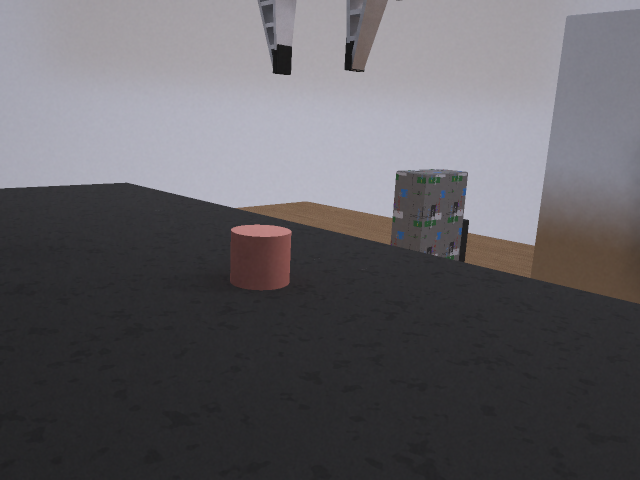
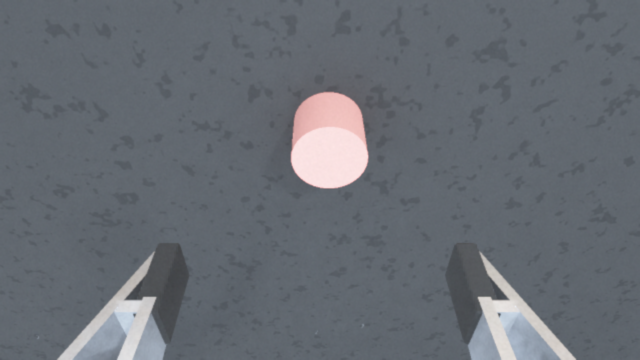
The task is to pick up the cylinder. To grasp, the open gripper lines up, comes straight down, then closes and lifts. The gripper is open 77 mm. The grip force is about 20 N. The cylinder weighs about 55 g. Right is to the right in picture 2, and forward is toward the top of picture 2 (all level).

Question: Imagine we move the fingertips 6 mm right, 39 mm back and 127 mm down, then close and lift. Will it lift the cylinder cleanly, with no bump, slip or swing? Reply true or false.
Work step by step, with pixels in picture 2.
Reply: Open fingertips: (262, 130) and (395, 130)
Their height above the table: 30 mm
Way in: clear.
The fingers overlap it by 9 mm from their tips.
Width at the pads: 41 mm
Once gripped, the pads press on it about 20° from head-on.
Weight: about 55 g
Center of mass: (328, 140), 14 mm horizontally from the middle of where it's gripped
The pads can hold that.
Answer: true
